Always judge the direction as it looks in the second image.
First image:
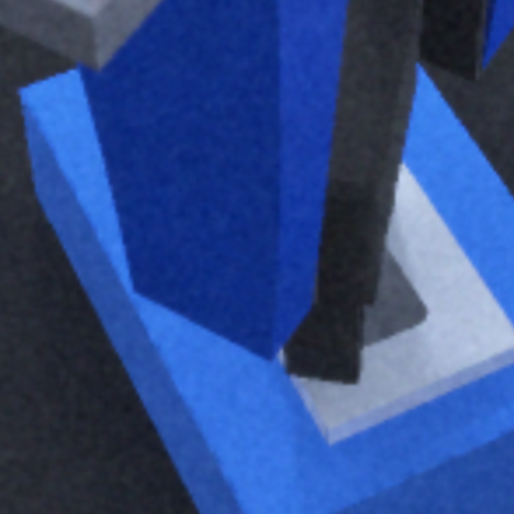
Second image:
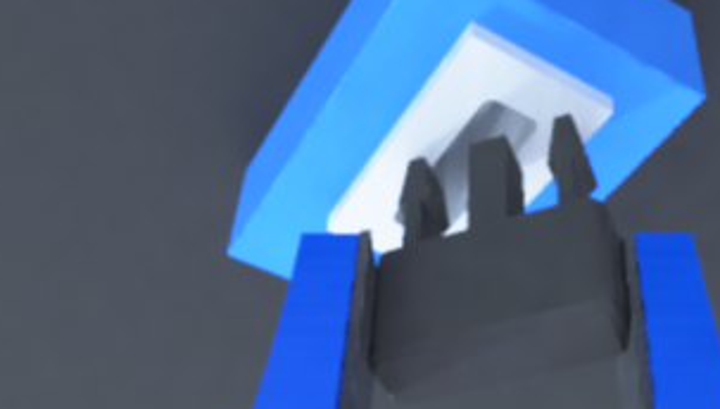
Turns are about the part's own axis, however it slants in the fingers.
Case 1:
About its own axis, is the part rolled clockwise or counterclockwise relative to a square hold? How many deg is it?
21° counterclockwise
